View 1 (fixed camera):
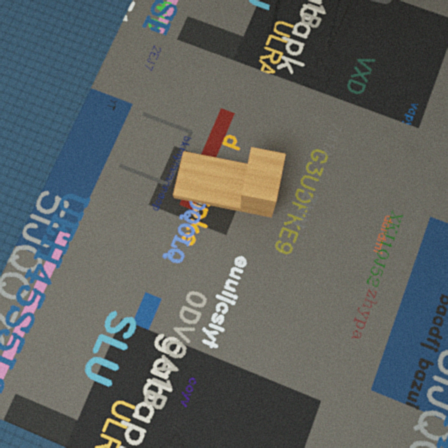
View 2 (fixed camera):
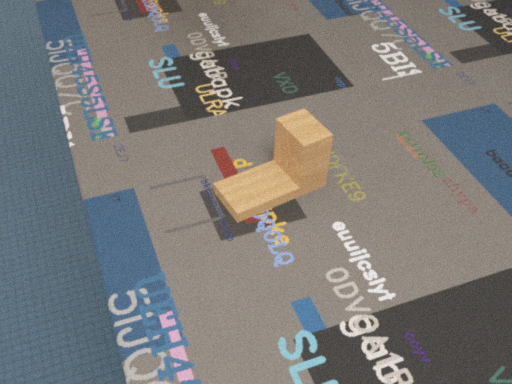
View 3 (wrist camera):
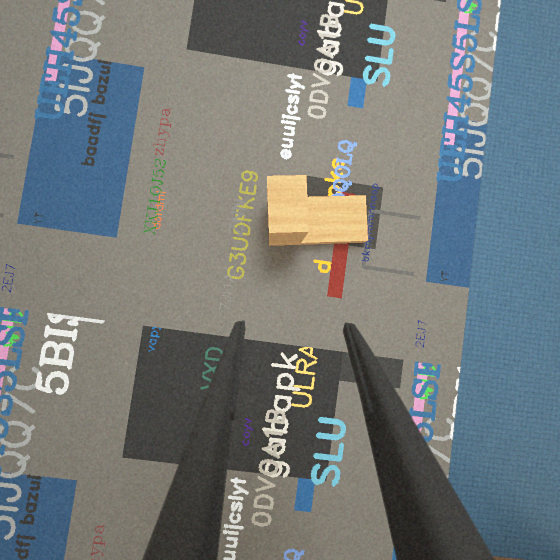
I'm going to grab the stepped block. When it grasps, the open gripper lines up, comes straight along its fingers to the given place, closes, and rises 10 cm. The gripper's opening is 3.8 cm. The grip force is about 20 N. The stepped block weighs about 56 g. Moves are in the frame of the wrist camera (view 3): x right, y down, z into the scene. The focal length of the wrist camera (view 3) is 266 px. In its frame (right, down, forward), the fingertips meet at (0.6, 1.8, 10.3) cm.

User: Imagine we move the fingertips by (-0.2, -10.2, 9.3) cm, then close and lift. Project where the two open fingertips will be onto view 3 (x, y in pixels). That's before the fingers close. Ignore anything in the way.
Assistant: (259, 164) and (311, 166)

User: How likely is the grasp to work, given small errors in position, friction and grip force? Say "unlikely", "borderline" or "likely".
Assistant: unlikely
